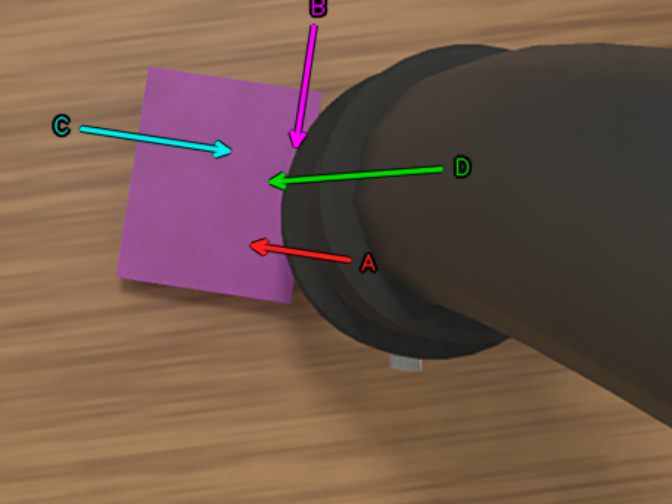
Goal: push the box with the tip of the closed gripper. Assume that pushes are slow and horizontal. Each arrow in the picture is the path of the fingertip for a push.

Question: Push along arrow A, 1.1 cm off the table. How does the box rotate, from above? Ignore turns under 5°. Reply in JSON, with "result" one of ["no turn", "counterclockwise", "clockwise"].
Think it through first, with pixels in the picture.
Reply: The push goes from (349, 260) to (253, 245).
In the picture, it goes mostly left.
The center of mass is at (219, 187).
The push's line passes below the center of mass.
Pushing left, below the center of mass, turns it clockwise.
Answer: {"result": "clockwise"}
